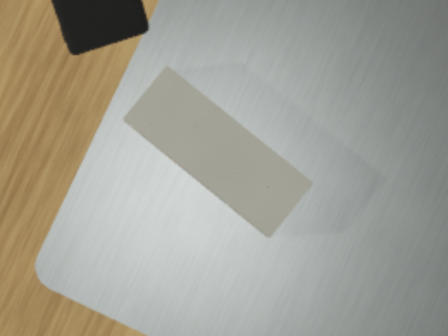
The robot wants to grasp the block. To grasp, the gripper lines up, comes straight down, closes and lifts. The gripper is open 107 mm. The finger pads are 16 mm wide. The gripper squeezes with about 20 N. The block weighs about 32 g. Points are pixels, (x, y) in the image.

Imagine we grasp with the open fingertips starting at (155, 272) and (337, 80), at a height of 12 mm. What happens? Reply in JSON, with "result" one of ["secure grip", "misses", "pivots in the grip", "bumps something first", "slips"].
{"result": "secure grip"}
